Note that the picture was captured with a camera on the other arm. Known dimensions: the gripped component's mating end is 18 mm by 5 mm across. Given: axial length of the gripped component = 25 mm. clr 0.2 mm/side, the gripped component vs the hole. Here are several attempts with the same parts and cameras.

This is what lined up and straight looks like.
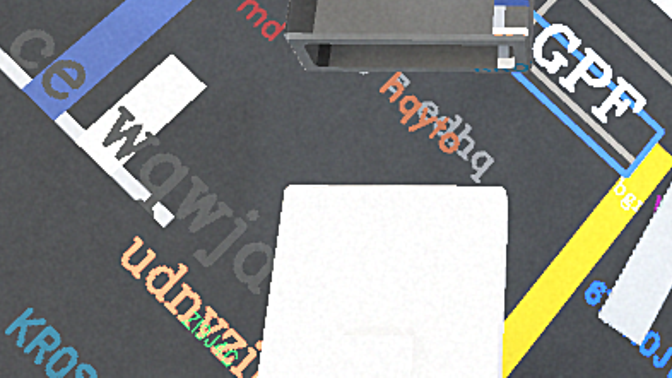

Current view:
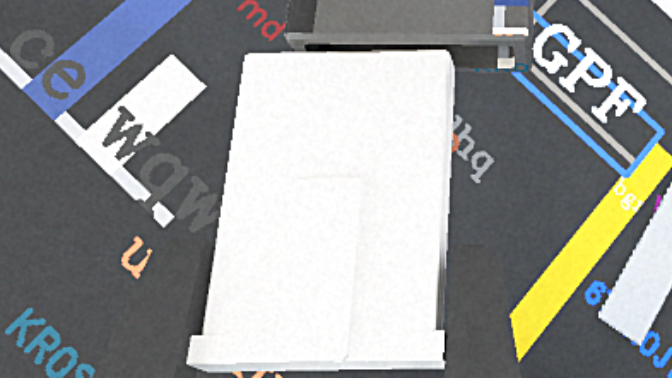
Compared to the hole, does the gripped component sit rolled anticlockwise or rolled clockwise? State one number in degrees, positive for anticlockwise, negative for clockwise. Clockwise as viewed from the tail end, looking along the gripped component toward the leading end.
1

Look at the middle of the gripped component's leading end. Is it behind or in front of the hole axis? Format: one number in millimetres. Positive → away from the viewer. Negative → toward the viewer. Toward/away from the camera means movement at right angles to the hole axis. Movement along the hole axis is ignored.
1.3

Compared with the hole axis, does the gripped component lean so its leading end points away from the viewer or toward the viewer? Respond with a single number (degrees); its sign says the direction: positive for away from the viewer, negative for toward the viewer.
0
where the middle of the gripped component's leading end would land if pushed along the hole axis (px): (352, 57)

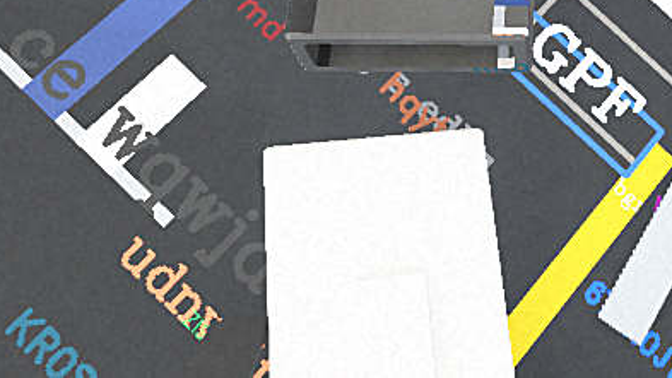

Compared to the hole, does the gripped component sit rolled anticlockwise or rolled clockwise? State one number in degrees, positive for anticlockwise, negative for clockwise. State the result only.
-13
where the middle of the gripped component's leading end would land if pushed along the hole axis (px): (384, 54)

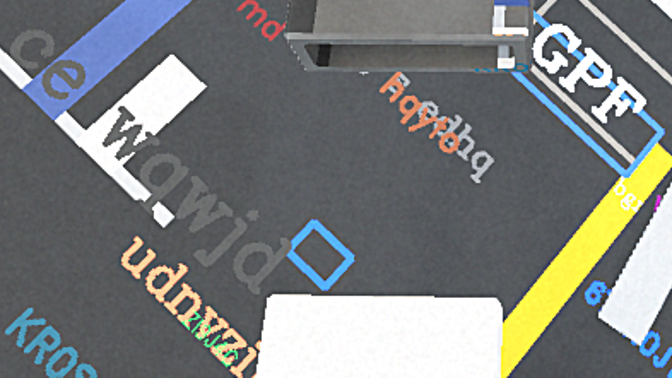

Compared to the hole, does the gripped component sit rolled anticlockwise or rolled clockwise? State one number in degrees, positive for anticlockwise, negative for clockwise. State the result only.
0

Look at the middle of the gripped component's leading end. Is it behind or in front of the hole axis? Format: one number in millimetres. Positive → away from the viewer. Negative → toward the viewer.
-0.1

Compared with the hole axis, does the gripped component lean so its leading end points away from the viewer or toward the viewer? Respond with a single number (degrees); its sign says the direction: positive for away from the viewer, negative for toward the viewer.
0
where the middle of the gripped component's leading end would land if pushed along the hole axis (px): (410, 55)

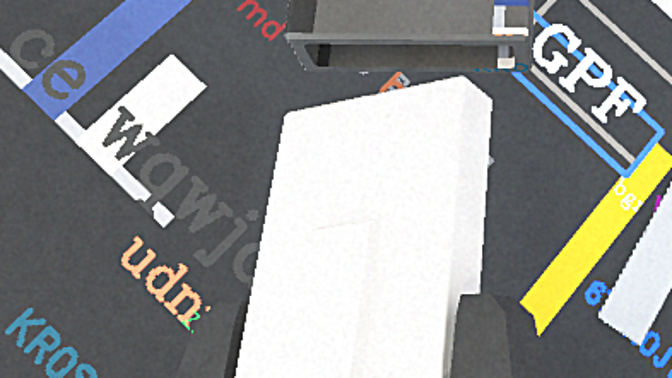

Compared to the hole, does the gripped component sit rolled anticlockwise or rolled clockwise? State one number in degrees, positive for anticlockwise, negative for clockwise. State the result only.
25

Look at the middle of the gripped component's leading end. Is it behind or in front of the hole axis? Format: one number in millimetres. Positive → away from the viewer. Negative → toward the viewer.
-1.7

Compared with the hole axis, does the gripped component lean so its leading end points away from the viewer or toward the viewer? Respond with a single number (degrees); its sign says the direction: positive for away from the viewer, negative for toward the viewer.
6
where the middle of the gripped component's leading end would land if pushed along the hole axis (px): (393, 47)

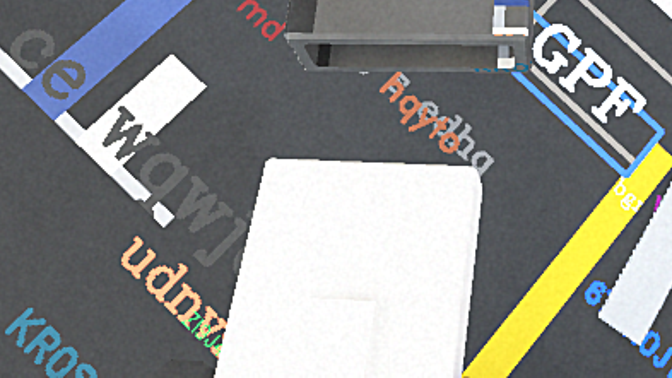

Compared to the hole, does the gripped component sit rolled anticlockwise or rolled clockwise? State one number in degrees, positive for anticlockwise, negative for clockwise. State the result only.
2

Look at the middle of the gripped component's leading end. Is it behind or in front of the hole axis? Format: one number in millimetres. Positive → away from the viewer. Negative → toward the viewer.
1.9

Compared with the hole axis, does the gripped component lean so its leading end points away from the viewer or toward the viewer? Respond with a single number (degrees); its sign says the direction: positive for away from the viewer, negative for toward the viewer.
5
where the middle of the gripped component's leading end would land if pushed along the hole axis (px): (387, 62)

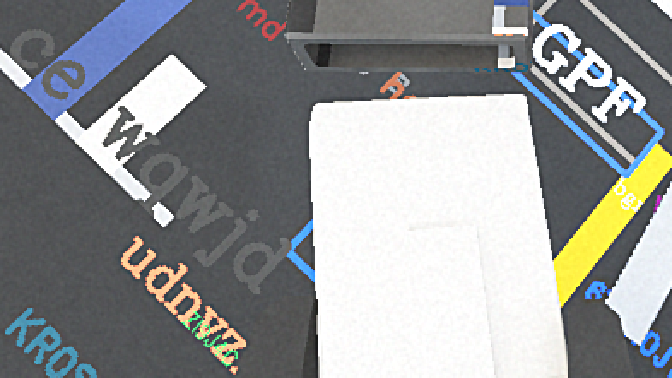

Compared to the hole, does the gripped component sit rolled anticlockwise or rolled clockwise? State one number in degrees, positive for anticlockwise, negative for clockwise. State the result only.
-16

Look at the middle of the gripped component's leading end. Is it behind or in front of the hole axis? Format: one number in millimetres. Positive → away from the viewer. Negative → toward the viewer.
-1.4

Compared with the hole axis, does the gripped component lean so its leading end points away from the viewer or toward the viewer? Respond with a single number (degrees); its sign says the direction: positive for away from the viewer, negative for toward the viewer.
5
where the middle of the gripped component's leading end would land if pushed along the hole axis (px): (423, 51)

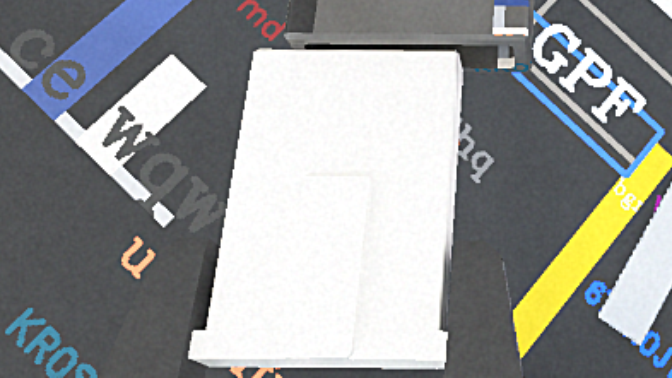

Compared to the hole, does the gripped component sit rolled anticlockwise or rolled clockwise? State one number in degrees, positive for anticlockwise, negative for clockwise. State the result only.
0

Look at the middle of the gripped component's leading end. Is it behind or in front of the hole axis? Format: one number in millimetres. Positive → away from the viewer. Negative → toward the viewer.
1.3

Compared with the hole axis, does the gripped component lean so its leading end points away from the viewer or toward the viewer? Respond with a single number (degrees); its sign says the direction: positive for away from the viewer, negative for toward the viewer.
0
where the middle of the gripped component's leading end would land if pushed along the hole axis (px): (361, 57)
